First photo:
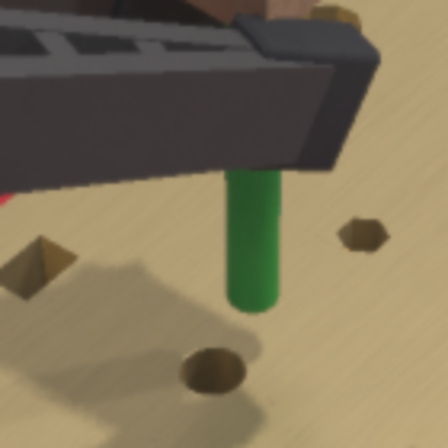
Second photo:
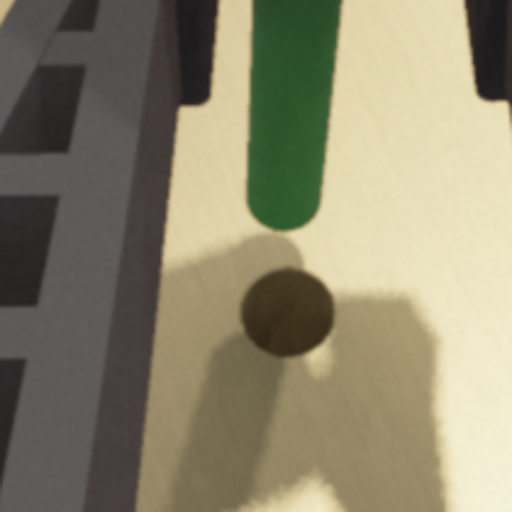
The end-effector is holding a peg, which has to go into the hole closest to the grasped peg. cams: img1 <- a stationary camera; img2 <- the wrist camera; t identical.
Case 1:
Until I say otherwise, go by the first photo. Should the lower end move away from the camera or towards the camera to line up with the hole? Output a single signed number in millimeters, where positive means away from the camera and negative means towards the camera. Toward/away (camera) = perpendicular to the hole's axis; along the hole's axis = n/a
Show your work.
The first photo: lower end at (252, 298), hole at (212, 370)
The second photo: lower end at (283, 201), hole at (287, 311)
Let g be the gap along the axis, d the offset away from the first photo's camera, and s the offset to the right in the first photo
s ≈ 5.1 mm
In the first photo it looks 8.2 mm out along the axis: 0.7 g + 0.71 d - 0.01 s = 8.2
In the second photo it looks 0.4 mm across the axis (right is positive): -0.84 d + 0.54 s = 0.4
Solving: g = 8.9 mm, d = 2.8 mm
Answer: -2.8
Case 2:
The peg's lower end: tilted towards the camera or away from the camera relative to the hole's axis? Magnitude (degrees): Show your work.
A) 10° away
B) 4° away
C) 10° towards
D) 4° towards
Lower end at (252, 298)
30 mm back along its center line: (253, 109)
If it were straight, that would be at (246, 97)
The difference has a component of 11.3 px towards the camera
At about 5.99 px/mm, that's 11.3 / 5.99 = 1.9 mm
Its rear end leans asin(1.9 / 30) = 4° that way, so its lower end points away from the camera
Answer: B
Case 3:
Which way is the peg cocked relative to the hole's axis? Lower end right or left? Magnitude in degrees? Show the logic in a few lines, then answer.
Lower end at (252, 298)
30 mm back along its center line: (253, 109)
If it were straight, that would be at (246, 97)
The difference has a component of 6.7 px right
At about 9.11 px/mm, that's 6.7 / 9.11 = 0.7 mm
Its rear end leans asin(0.7 / 30) = 1° that way, so its lower end points left
Answer: 1° left
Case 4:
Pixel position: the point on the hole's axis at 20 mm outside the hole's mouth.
(206, 246)
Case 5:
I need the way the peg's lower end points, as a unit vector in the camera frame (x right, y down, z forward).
[-0.03, 0.56, 0.83]
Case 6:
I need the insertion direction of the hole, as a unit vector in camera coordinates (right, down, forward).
[0.00, 0.61, 0.79]
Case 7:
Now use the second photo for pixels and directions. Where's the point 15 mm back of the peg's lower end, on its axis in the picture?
(289, 113)
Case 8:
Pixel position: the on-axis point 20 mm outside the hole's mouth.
(278, 203)
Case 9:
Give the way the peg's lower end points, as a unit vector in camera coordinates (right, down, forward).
[-0.02, 0.57, 0.82]
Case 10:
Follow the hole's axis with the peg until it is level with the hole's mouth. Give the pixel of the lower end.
(287, 248)
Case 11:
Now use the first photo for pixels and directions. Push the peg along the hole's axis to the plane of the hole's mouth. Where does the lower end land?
(254, 352)
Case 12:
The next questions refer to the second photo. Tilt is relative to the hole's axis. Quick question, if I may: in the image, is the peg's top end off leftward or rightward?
It is off 4° rightward.
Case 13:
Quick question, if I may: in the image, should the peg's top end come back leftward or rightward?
It should come back 4° leftward.
